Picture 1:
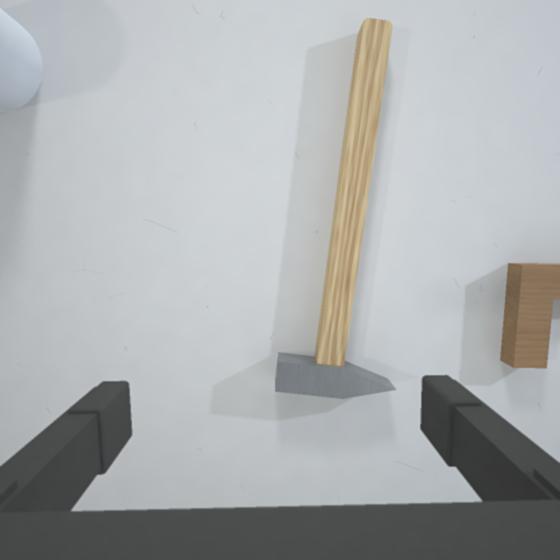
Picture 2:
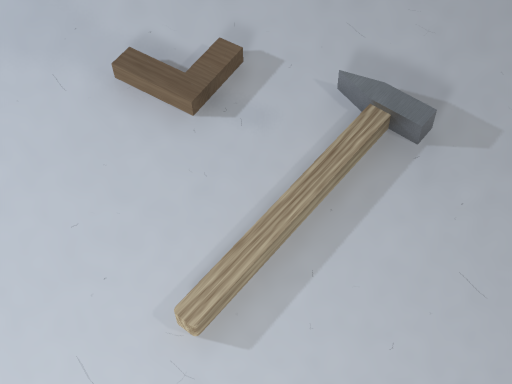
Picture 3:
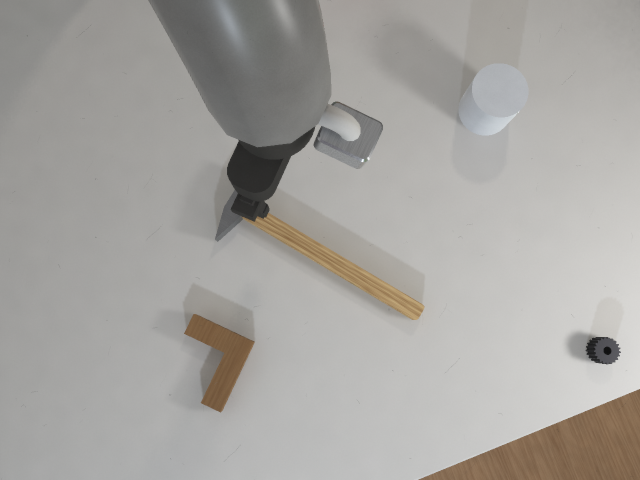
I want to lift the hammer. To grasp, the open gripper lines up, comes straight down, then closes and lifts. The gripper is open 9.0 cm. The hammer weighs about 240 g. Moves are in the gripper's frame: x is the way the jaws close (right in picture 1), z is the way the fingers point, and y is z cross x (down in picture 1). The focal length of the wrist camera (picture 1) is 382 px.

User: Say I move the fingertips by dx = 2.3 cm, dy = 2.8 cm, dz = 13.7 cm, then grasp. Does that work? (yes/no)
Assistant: yes
